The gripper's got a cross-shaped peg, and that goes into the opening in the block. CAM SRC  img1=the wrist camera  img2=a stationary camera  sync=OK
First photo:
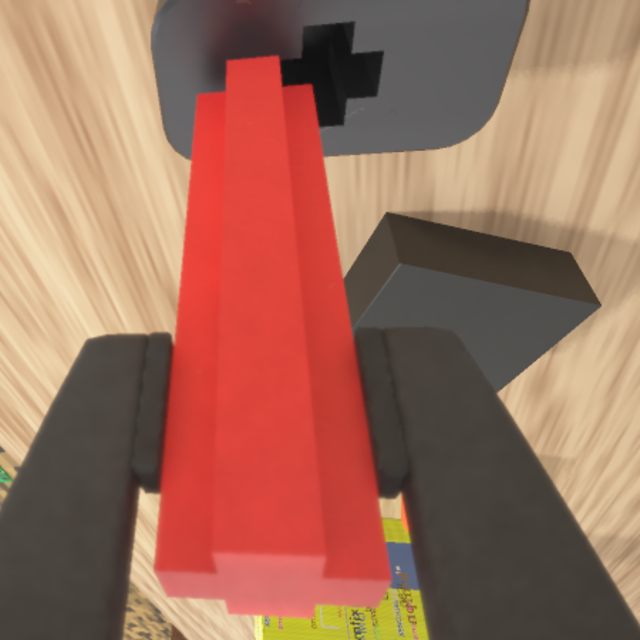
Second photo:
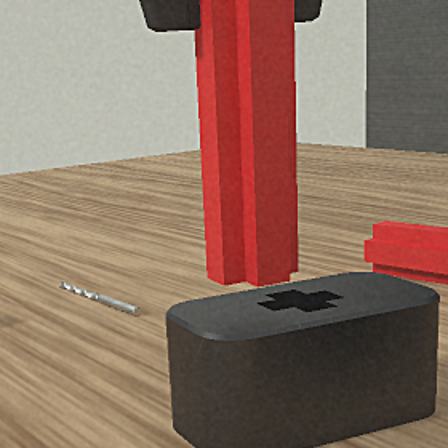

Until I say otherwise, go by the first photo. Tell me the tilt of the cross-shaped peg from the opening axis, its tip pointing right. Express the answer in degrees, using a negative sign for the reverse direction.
0.8

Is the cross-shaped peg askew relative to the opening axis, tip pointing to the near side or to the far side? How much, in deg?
near side, 1.2°

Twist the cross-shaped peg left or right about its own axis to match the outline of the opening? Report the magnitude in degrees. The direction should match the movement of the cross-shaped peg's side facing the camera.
right, 0.6°

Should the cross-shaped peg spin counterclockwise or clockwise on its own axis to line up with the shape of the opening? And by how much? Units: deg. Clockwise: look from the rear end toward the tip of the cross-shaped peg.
clockwise, 0.6°
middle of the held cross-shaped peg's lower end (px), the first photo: (254, 111)
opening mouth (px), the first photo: (324, 79)
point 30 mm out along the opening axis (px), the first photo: (349, 187)
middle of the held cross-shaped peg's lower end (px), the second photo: (252, 274)
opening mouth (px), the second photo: (300, 300)
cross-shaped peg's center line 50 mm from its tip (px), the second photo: (244, 24)
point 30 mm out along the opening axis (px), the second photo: (298, 162)
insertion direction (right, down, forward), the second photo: [0.06, 0.94, 0.33]
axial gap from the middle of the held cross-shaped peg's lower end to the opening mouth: 7.7 mm
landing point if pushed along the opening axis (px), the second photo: (254, 309)
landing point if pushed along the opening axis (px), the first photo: (253, 88)

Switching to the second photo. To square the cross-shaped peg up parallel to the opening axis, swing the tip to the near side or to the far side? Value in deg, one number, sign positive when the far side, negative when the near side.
-1.4
